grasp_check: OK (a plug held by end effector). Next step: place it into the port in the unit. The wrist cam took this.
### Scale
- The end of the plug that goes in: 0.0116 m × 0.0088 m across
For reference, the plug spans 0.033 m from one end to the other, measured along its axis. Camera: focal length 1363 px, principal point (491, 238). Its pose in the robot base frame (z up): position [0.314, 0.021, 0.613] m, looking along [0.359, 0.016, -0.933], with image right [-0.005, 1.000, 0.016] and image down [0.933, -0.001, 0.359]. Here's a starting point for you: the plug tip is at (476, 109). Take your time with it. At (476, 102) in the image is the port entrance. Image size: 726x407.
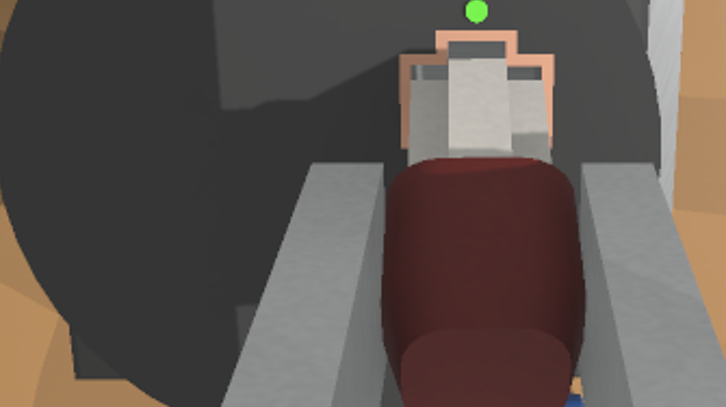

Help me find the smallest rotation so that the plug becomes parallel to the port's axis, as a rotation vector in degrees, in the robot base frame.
[1, -20, 0]

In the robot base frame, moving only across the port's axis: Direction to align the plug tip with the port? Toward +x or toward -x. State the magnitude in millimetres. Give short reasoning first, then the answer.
Move to the right ≈ 0.0 mm, along [-0.02, 1.00, 0.00]
Move away from the viewer ≈ 0.0 mm, along [1.00, 0.02, 0.00]
x: 0.0 × -0.02 + 0.0 × 1.0 = 0.0 mm
Answer: 0.0 mm

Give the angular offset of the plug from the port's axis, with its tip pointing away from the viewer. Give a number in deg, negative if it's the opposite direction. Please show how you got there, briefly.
Tip at (476, 109)
30 mm back along its center line: (484, 348)
If it were straight, that would be at (479, 227)
The difference has a component of 131.1 px away from the viewer
At about 13.01 px/mm, that's 131.1 / 13.01 = 10.1 mm
Its back end leans asin(10.1 / 30) = 20° that way, so its tip points toward the viewer
Answer: -20

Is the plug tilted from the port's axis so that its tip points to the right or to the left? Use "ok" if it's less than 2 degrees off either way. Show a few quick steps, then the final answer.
Tip at (476, 109)
30 mm back along its center line: (484, 348)
If it were straight, that would be at (479, 227)
The difference has a component of 3.3 px to the right
At about 14.16 px/mm, that's 3.3 / 14.16 = 0.2 mm
Its back end leans asin(0.2 / 30) = 0° that way
Answer: ok

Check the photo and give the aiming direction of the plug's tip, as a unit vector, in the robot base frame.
[-0.34, -0.01, -0.94]
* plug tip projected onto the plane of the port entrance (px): (476, 101)
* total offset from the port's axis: 0.0 mm
